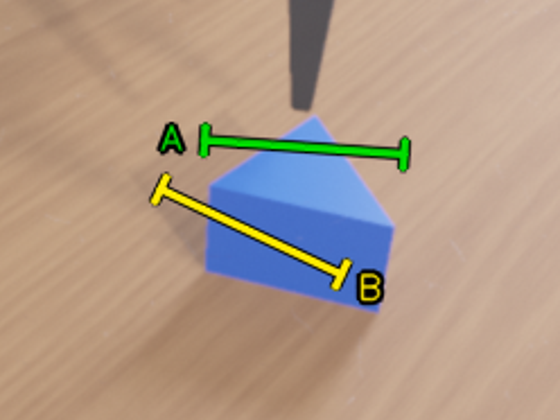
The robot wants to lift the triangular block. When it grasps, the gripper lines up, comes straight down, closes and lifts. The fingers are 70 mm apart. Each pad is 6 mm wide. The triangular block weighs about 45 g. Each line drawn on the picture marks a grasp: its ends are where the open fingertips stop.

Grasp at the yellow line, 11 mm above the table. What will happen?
A finger hits the triangular block on the way in.
